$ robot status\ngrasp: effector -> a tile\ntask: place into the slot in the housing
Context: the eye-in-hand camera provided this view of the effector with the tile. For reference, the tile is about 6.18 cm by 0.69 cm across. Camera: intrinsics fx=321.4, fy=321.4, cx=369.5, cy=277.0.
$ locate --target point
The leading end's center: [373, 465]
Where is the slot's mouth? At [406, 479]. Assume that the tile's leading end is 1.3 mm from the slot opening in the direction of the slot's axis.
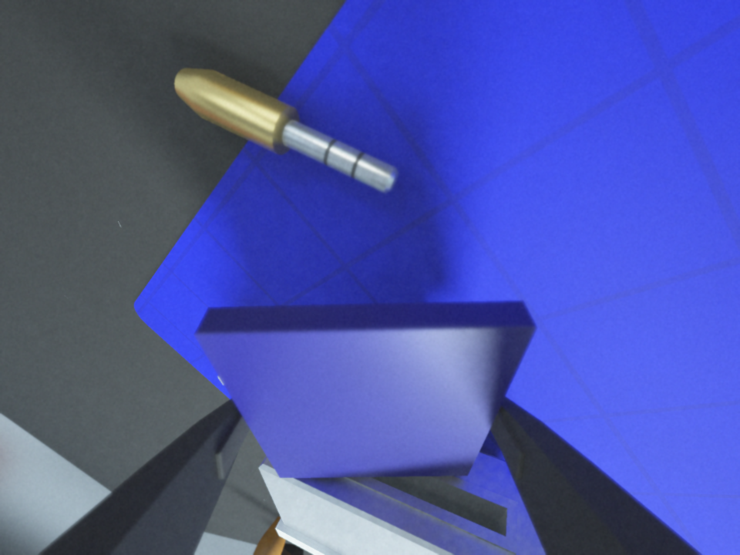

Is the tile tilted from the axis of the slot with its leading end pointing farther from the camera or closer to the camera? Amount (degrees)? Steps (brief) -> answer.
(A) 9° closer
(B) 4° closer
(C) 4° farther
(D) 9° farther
Leading end at [373, 465]
50 mm back along its center line: [368, 385]
If it were straight, that would be at [374, 372]
The difference has a component of 13.5 px closer to the camera
At about 3.54 px/mm, that's 13.5 / 3.54 = 3.8 mm
Its tail end leans asin(3.8 / 50) = 4° that way, so its leading end points farther from the camera
=> C
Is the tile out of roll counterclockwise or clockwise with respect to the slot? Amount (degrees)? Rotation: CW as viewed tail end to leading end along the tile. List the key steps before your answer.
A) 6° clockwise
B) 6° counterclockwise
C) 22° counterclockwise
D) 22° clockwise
Across its leading end, its midline runs from [282, 466] to [465, 464]
Matched to the slot, that would run from [294, 432] to [466, 505]
So it's rolled about 22° counterclockwise
=> C
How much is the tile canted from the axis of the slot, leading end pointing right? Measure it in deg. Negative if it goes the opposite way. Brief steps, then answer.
Leading end at [373, 465]
50 mm back along its center line: [368, 385]
If it were straight, that would be at [374, 372]
The difference has a component of 4.0 px left
At about 4.15 px/mm, that's 4.0 / 4.15 = 1.0 mm
Its tail end leans asin(1.0 / 50) = 1° that way, so its leading end points right
=> 1
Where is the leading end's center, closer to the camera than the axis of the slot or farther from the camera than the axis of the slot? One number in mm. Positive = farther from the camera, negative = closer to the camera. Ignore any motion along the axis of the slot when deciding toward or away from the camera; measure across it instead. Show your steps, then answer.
Leading end at [373, 465], slot at [406, 479]
Gap along the axis ≈ 1.3 mm
Pushed straight in, it lands at [373, 467]
Its miss has a component of 7.1 px farther from the camera
Scale that way ≈ 3.22 px/mm
Offset = 7.1 / 3.22 = 2.2 mm
=> 2.2
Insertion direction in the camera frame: [0.00, 0.80, 0.59]
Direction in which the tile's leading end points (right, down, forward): [0.03, 0.76, 0.65]
